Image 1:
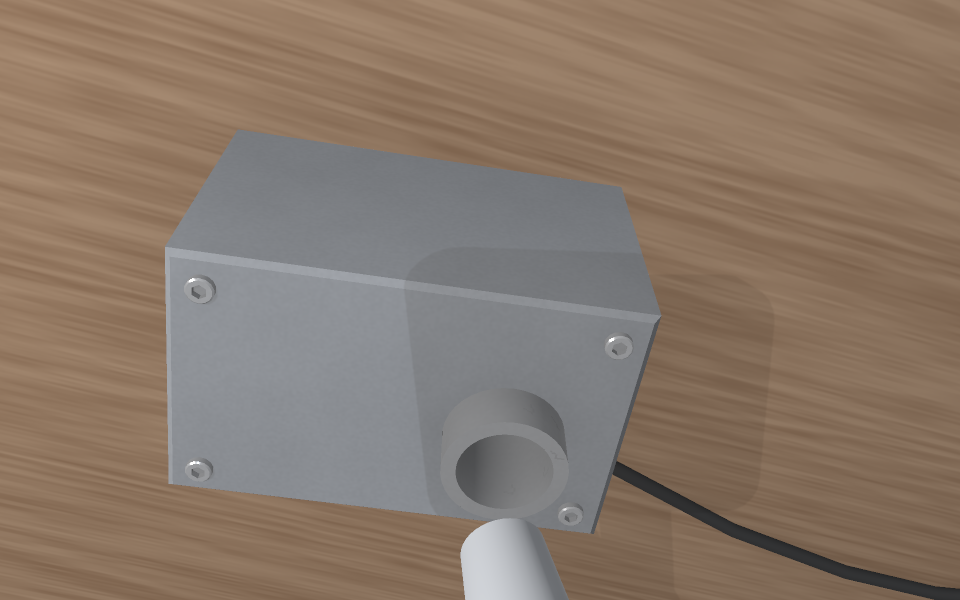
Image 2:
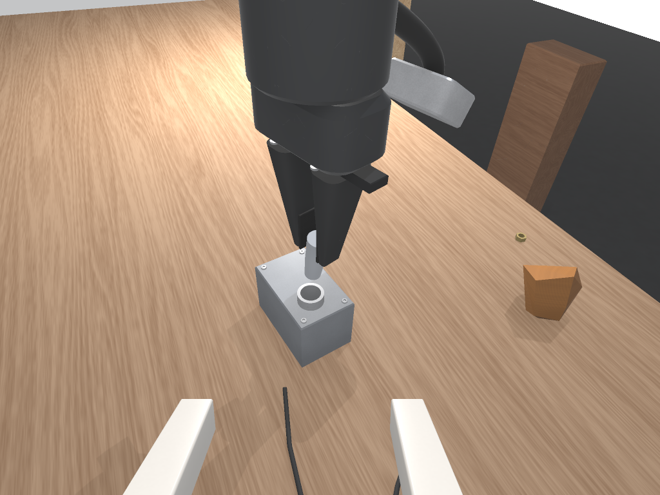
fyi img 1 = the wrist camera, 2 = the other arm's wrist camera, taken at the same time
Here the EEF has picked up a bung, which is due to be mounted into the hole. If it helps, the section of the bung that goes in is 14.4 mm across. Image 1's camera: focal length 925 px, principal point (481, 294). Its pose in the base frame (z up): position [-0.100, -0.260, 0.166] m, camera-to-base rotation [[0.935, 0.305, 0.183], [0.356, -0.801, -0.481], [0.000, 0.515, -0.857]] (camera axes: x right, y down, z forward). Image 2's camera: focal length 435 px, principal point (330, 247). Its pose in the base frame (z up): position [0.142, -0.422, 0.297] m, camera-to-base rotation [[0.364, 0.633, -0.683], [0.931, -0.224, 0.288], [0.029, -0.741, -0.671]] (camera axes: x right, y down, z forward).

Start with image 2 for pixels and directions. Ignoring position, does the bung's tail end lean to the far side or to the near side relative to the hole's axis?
Near side
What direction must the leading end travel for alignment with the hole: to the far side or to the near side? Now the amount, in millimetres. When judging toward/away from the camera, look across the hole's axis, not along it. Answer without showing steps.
Near side, 2.1 mm
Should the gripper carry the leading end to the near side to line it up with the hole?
Yes
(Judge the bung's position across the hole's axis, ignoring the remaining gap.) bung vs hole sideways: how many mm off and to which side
1.4 mm, right
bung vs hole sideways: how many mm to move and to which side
1.4 mm, left
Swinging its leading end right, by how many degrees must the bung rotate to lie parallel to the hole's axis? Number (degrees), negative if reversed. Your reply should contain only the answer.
6
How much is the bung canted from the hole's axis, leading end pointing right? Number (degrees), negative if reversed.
-6
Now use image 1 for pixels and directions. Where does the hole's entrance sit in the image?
(504, 472)
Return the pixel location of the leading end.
(502, 549)
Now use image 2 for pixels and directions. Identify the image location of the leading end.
(312, 273)
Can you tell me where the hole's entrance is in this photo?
(310, 292)
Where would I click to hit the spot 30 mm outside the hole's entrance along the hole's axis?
(310, 263)
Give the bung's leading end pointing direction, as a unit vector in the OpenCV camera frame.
[-0.13, 0.64, 0.76]
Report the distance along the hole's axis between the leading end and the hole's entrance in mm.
18.3 mm
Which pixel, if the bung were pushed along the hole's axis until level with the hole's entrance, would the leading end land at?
(312, 290)
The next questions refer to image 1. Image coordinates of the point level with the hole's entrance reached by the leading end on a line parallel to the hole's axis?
(500, 460)
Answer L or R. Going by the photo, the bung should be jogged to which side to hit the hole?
R
